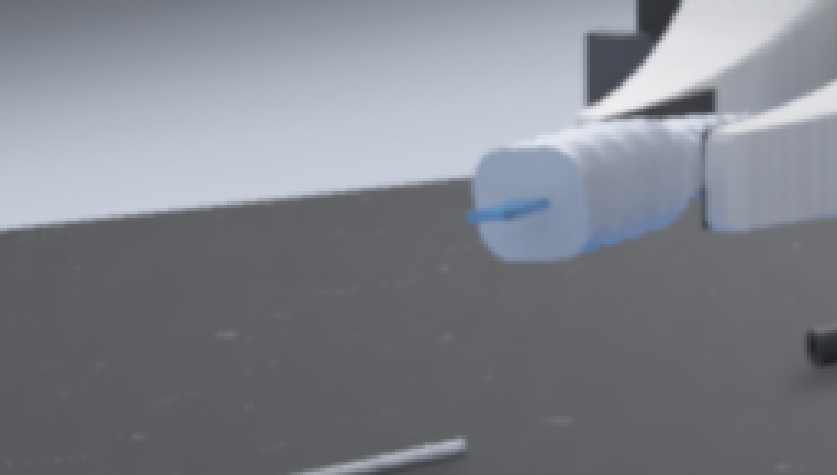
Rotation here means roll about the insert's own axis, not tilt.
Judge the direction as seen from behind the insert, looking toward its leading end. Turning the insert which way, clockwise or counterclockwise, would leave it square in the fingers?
Counterclockwise
